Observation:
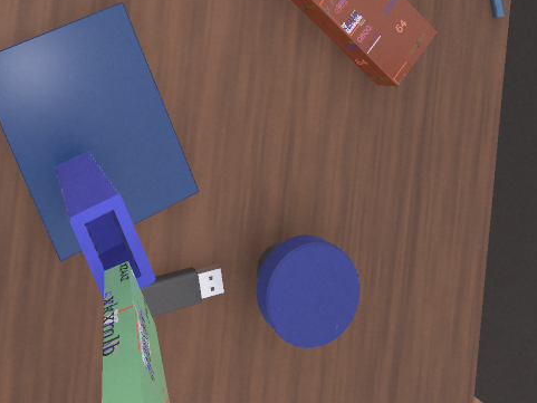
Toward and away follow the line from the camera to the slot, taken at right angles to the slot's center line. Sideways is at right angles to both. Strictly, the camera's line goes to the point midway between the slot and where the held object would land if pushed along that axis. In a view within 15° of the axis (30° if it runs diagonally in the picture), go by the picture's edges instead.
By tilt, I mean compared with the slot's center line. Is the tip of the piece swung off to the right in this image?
Yes.
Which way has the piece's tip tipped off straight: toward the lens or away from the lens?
Away from the lens, by 5°.
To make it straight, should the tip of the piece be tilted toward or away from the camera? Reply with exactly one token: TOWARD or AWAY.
TOWARD
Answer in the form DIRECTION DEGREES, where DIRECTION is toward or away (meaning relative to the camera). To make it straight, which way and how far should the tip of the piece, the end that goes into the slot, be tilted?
toward 5
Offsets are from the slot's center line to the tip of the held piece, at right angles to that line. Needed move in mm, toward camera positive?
13.0 mm
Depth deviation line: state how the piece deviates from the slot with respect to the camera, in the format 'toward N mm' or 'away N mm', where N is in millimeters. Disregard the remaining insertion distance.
away 13.0 mm
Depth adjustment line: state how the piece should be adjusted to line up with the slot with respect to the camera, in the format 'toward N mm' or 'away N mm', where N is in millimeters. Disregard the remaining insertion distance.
toward 13.0 mm
